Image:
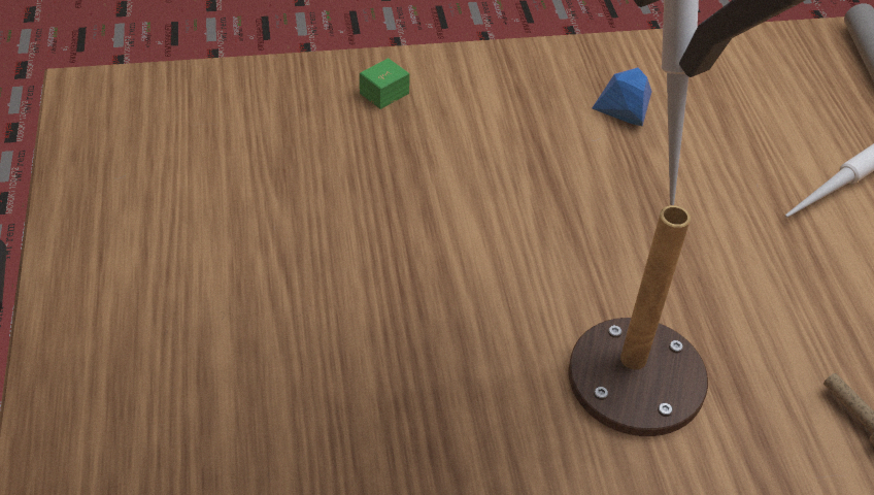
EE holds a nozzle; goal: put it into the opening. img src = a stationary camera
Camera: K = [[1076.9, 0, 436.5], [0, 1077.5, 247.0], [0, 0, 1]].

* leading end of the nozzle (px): [672, 204]
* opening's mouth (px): [675, 215]
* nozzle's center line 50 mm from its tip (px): [677, 71]
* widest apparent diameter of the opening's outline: 24 px
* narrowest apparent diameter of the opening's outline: 17 px
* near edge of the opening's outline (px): [673, 223]
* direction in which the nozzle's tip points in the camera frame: [0.04, 0.93, 0.37]
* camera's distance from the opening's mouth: 41.1 cm
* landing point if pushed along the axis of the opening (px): [669, 211]
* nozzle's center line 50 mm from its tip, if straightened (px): [701, 100]
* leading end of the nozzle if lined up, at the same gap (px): [677, 208]
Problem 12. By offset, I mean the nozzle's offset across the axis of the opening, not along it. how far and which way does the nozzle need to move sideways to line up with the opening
2.4 mm right
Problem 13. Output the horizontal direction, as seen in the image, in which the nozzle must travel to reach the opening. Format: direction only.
right
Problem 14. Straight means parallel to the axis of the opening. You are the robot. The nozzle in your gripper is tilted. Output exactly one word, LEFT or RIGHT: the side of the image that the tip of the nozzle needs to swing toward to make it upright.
LEFT
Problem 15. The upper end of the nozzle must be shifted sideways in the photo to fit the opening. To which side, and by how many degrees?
Right, 12°
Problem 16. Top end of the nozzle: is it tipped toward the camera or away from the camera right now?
away
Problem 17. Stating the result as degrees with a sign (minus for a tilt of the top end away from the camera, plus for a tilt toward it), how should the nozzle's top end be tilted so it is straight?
+23°
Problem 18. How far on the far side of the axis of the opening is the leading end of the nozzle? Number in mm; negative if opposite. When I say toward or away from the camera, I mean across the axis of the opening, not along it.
1.4
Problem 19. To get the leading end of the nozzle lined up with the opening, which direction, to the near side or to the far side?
near side
